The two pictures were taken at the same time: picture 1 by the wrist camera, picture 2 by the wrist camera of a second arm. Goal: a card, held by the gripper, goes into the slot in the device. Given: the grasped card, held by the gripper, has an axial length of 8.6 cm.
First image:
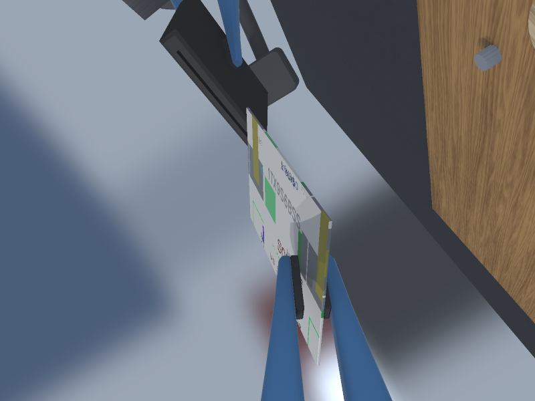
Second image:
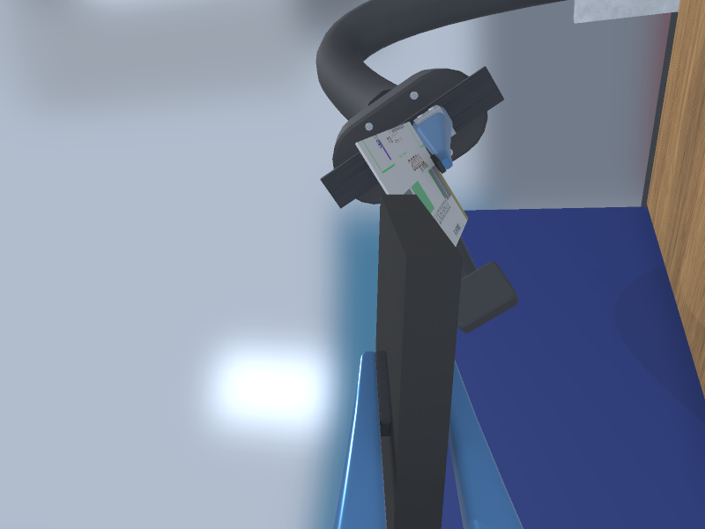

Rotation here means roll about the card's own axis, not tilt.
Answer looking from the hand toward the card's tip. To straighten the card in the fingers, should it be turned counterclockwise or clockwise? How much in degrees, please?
1° clockwise

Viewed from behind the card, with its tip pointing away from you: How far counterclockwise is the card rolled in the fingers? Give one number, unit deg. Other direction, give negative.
1

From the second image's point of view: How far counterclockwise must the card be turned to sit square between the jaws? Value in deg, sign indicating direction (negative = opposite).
1

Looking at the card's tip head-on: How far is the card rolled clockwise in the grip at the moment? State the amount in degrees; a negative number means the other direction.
1
